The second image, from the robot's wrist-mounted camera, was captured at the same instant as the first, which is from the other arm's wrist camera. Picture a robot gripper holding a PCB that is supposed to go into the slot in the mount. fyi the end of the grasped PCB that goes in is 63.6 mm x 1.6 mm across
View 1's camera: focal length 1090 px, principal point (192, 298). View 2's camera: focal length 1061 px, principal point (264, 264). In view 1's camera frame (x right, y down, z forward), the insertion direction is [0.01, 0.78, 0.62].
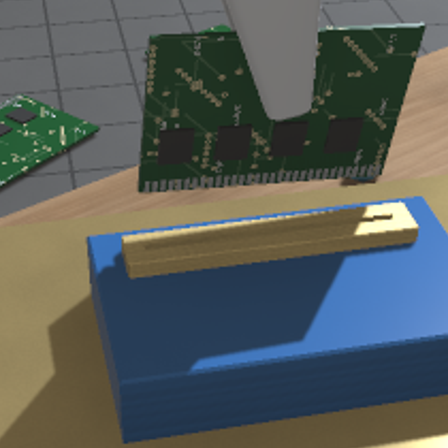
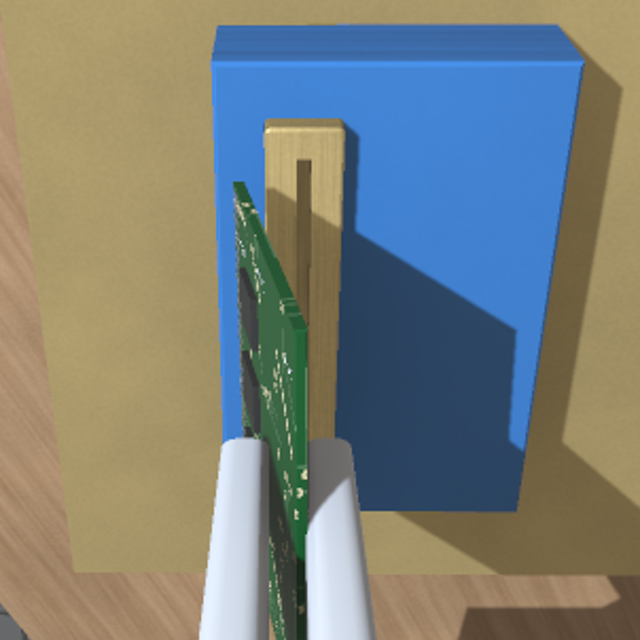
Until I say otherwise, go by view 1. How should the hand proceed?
Swing the PCB's back end 6.4° left and 9.6° farther from the camera, pivoting on its leading end. Shift the PCB 3 mm right and 9 mm closer to the camera. Then push it straight in.
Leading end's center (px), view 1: (261, 182)
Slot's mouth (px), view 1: (270, 231)
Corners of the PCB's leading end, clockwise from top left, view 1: (141, 189), (375, 172), (377, 176), (143, 193)
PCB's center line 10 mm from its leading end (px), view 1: (267, 152)
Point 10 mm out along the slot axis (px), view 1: (272, 197)
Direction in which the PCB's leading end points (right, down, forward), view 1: [-0.09, 0.66, 0.75]
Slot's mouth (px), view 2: (301, 332)
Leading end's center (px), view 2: (244, 362)
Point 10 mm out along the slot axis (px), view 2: (302, 366)
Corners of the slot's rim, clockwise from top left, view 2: (296, 161), (311, 161), (306, 475), (293, 475)
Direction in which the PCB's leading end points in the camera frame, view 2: [-0.18, -0.44, 0.88]
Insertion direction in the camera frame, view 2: [0.01, -0.50, 0.87]
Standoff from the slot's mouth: 9 mm
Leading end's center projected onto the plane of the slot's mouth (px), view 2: (246, 333)
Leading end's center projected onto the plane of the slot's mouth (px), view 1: (260, 210)
